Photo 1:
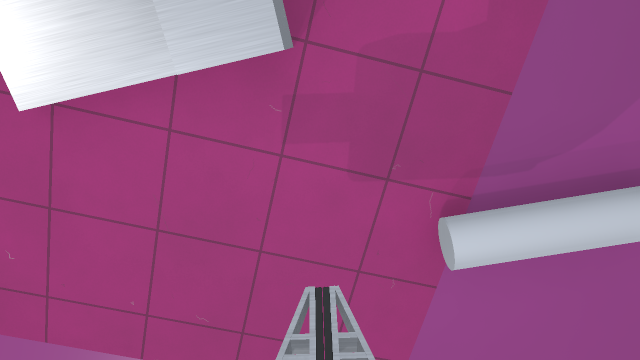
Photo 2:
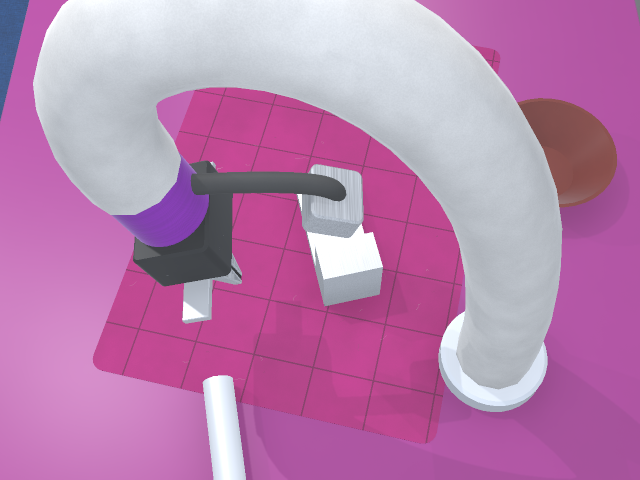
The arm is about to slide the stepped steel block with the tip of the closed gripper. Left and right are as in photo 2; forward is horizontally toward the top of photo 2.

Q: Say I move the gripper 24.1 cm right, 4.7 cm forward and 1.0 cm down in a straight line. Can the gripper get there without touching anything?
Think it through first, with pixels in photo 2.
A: Path of the gripper's tip: (238, 278) to (529, 231)
Height above the table: 8.4 cm to 7.4 cm
Nothing is in the way.
Answer: Yes
